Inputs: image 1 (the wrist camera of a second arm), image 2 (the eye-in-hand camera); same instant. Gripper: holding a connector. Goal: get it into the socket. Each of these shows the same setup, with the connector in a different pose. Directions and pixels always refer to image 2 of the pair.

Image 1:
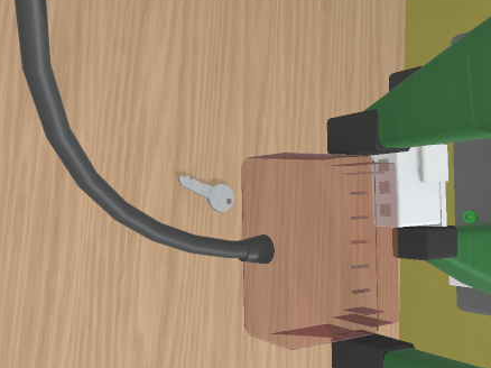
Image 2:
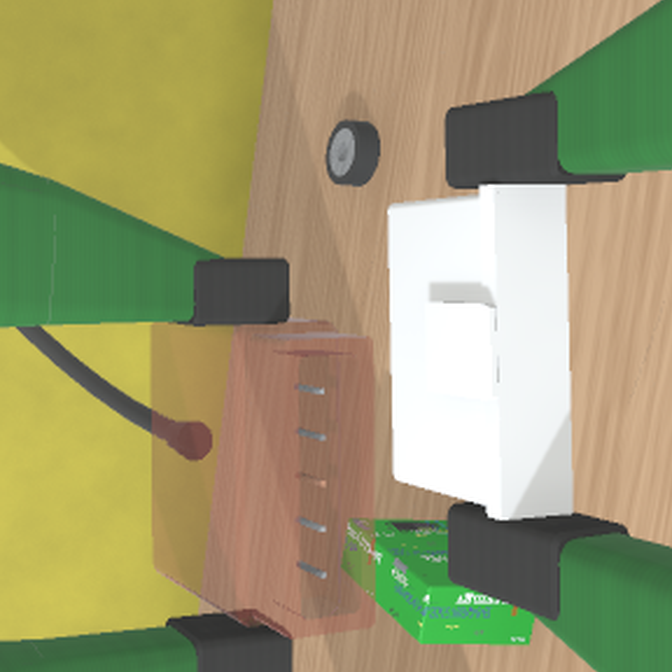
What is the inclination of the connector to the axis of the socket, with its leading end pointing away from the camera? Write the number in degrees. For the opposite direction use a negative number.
+3
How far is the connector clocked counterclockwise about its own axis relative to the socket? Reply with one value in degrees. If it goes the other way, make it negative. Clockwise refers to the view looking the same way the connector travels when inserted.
0
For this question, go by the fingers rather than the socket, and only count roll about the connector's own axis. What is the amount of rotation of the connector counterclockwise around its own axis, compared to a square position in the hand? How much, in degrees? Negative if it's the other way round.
0

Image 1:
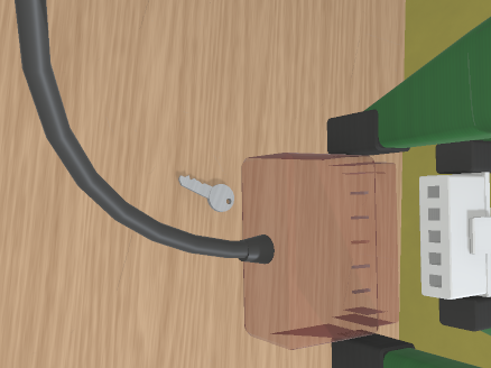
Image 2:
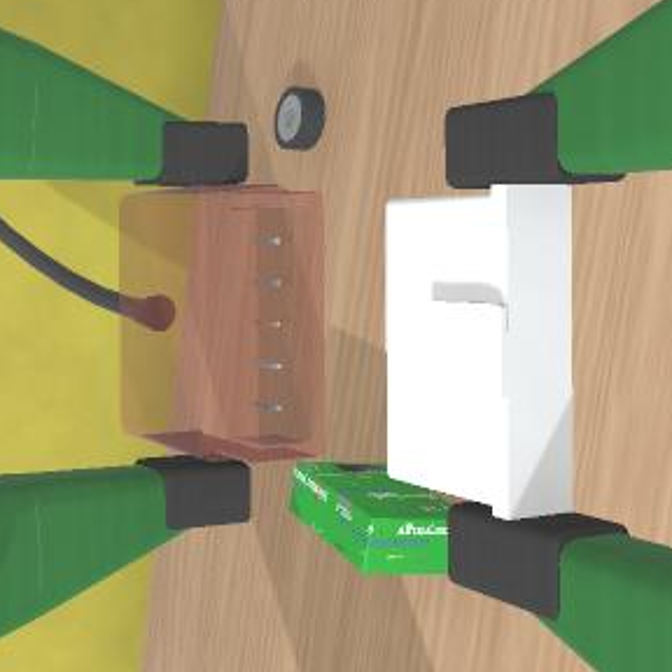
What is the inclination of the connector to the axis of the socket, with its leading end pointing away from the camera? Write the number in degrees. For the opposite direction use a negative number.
0
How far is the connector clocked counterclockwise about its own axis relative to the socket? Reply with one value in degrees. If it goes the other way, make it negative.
0
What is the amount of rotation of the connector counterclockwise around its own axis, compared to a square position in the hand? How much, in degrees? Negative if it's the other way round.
0

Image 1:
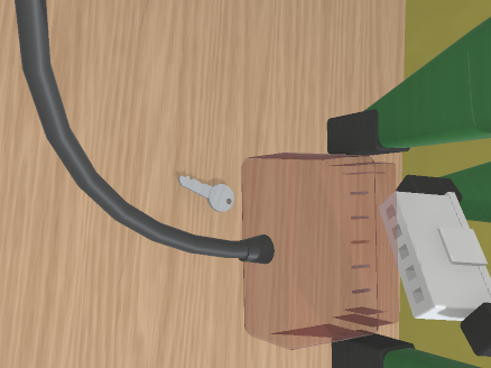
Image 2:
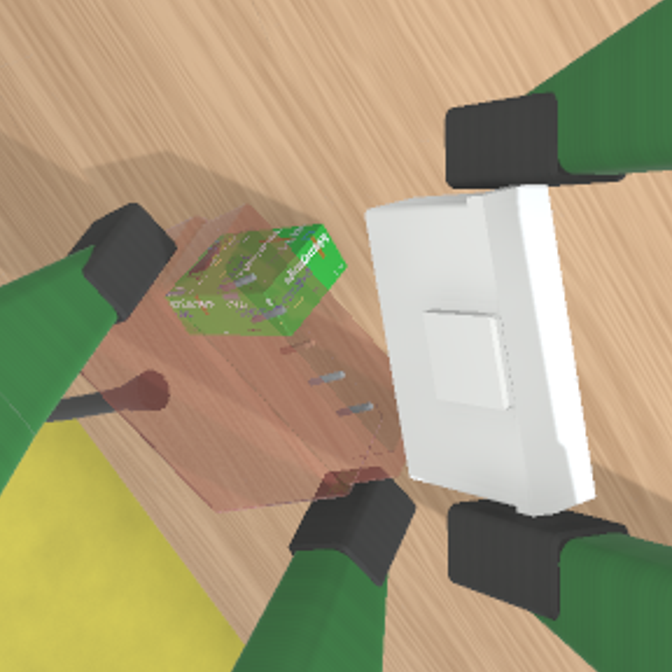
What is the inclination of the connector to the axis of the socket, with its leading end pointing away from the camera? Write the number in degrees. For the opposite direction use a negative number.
+13
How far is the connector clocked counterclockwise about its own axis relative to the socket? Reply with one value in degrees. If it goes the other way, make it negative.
-31
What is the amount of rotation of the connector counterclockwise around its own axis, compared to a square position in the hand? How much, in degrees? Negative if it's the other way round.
+11

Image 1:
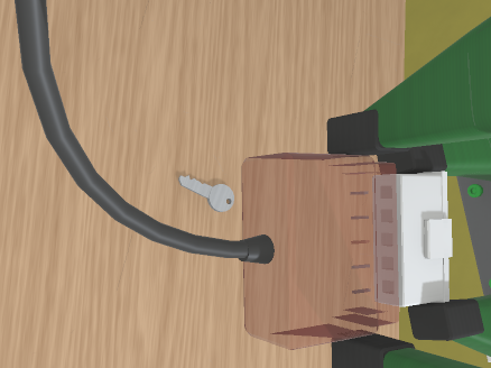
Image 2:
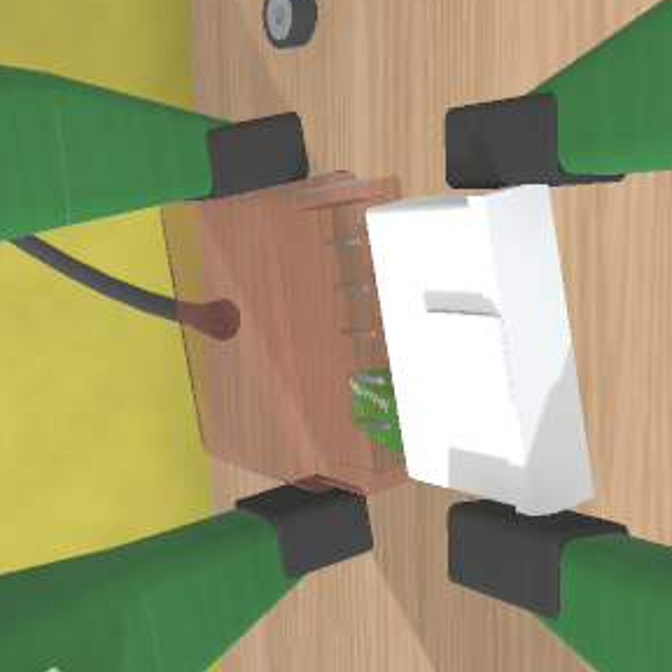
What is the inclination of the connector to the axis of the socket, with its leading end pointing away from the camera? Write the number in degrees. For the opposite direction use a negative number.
0
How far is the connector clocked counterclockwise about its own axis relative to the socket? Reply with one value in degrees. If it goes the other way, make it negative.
0
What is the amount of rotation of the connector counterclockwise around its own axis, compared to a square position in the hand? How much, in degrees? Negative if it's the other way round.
+11

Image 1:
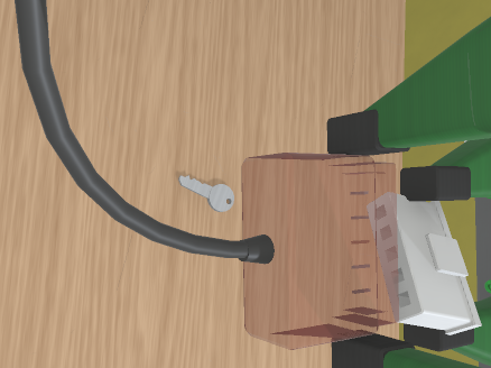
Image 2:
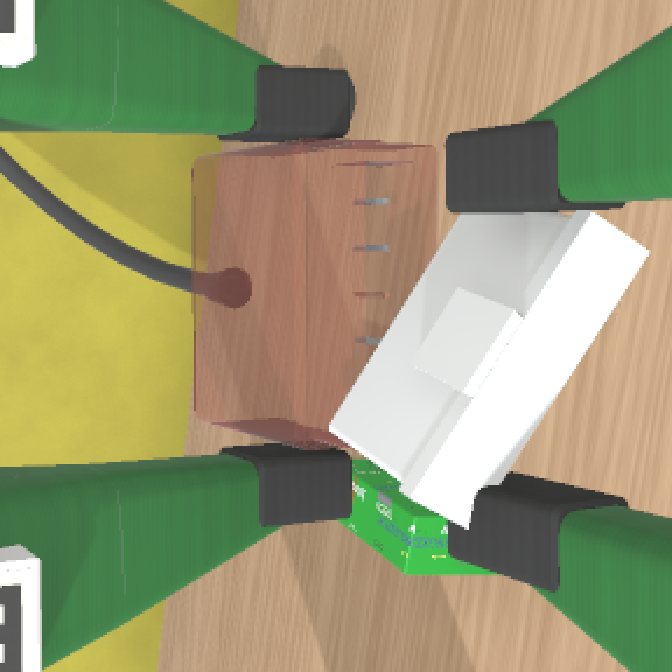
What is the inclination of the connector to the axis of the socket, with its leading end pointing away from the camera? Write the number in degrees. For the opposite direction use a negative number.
+7
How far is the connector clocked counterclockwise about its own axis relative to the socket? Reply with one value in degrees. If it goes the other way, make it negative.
-27
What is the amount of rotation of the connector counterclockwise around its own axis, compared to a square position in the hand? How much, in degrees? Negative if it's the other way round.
-28

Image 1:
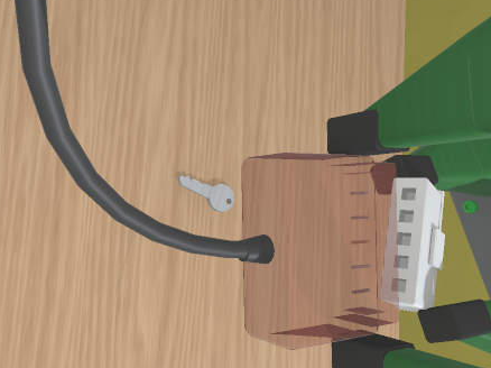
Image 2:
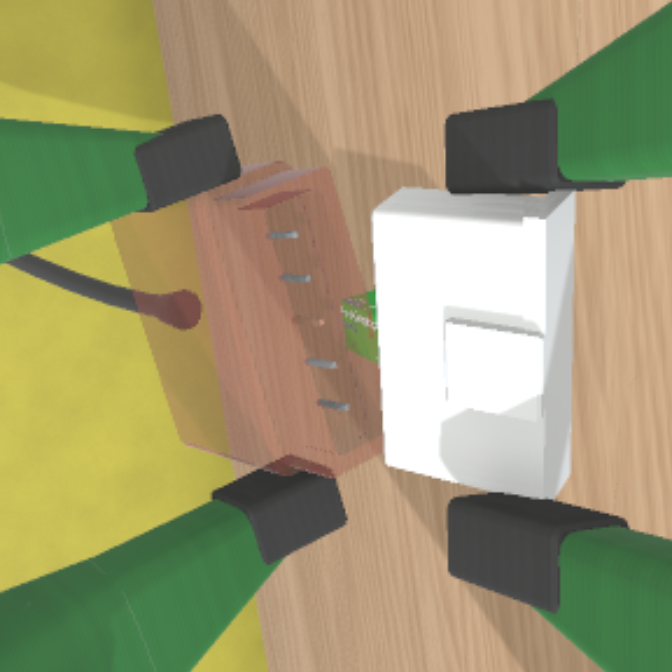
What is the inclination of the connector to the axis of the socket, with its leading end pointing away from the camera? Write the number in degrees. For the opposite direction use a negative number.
-25
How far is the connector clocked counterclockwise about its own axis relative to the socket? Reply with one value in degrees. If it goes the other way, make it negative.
0
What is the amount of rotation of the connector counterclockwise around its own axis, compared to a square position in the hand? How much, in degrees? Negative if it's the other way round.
+21
